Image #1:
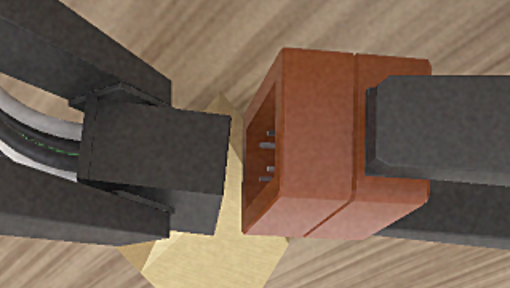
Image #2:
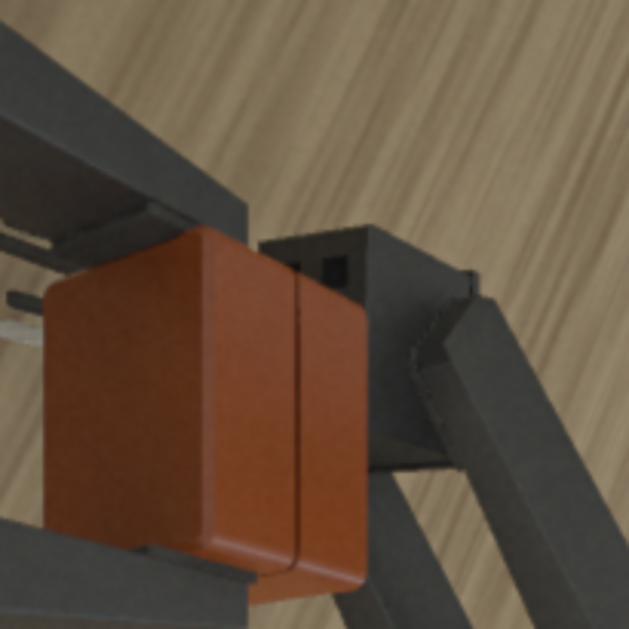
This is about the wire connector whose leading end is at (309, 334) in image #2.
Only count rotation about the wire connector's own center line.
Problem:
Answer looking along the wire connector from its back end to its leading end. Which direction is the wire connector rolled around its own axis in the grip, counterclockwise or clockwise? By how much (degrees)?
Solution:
6.3° counterclockwise
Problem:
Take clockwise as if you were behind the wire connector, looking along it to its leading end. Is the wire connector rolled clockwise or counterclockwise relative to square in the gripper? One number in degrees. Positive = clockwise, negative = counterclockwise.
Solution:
-6.3
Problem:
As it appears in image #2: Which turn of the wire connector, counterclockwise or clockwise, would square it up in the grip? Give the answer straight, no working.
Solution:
counterclockwise
